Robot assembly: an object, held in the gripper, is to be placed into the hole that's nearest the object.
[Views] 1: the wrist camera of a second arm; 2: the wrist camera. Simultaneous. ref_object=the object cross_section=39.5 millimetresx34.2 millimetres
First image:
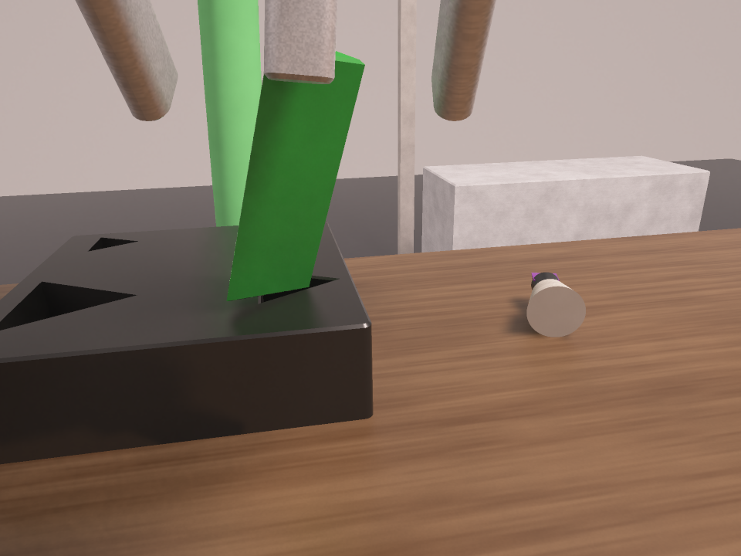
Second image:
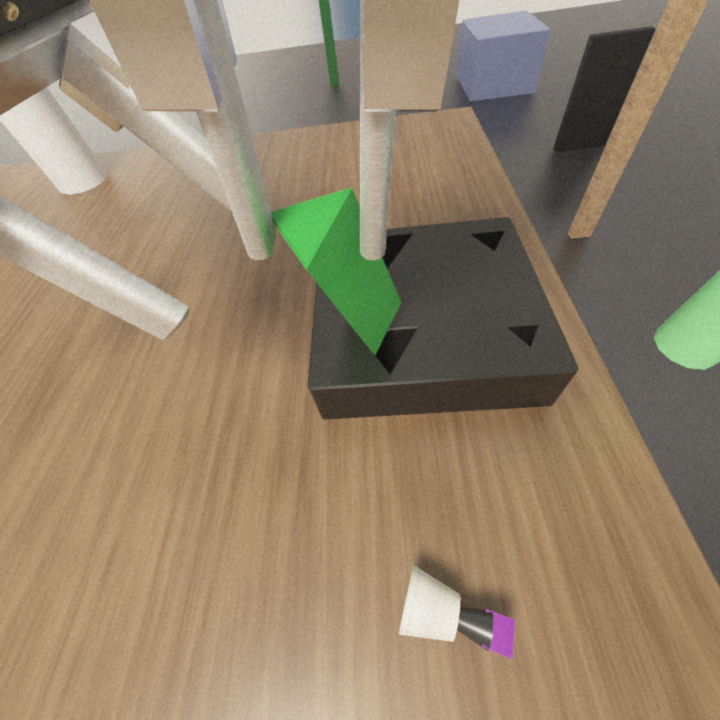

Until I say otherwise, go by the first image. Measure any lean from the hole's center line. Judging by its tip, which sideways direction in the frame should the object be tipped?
Right
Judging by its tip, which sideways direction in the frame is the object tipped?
Left
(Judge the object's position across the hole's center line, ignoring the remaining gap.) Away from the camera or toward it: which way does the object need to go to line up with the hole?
away
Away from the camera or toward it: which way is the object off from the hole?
toward
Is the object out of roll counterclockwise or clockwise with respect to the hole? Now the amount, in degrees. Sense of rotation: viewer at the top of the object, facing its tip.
clockwise, 2°
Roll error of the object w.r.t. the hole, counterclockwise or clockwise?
clockwise
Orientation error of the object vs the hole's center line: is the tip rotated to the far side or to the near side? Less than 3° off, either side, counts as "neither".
far side
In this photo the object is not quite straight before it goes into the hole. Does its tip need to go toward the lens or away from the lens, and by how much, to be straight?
Toward the lens, 13°
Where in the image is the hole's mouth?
(286, 283)
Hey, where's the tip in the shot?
(256, 281)
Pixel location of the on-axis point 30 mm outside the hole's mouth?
(281, 219)
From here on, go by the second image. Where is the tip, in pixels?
(373, 324)
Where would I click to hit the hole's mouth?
(387, 343)
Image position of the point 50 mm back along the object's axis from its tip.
(347, 284)
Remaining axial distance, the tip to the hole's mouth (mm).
5.2 mm
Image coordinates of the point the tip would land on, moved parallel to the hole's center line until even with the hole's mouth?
(374, 329)
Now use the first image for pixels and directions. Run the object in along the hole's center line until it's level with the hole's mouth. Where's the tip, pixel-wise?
(258, 292)
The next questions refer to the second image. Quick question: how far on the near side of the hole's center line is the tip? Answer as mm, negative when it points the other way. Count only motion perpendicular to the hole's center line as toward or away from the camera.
-12.8
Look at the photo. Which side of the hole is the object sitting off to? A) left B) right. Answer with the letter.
A
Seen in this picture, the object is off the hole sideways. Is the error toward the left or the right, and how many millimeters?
Toward the left, 8.2 mm
